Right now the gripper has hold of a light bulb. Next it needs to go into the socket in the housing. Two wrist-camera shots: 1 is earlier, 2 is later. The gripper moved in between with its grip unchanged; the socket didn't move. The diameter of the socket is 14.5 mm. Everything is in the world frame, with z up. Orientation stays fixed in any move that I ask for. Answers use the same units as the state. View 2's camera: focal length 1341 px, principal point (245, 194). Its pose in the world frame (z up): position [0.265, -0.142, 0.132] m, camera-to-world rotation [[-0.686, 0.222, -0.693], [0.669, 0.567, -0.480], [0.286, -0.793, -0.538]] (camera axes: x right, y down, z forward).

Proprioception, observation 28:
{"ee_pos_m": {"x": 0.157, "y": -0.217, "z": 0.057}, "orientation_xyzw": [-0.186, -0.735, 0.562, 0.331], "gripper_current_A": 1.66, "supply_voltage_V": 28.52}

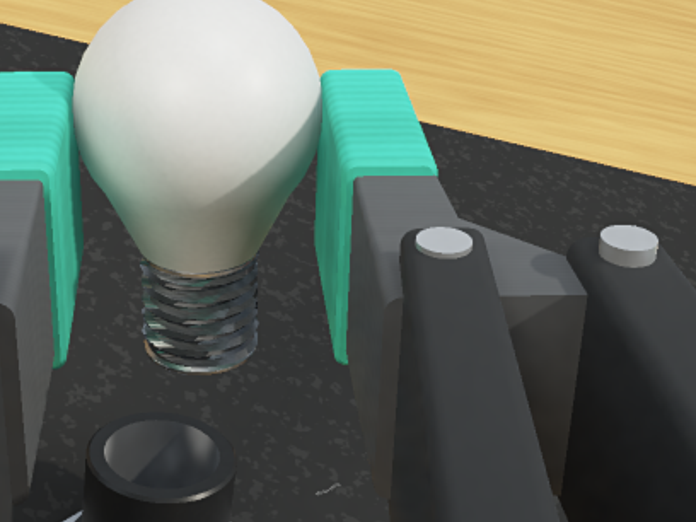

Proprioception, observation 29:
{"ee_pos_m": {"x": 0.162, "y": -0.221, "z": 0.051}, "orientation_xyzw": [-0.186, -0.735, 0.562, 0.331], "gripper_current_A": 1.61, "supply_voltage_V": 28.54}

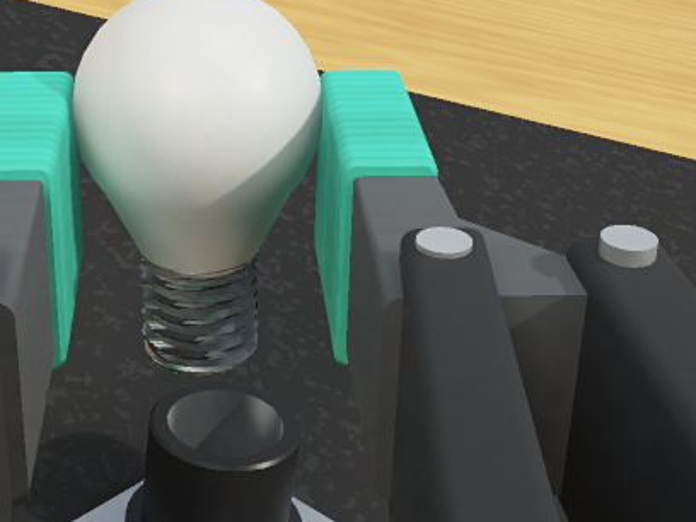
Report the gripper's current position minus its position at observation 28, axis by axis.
{"x": 0.005, "y": -0.004, "z": -0.006}
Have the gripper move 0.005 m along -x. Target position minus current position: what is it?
{"x": -0.005, "y": 0.000, "z": 0.000}
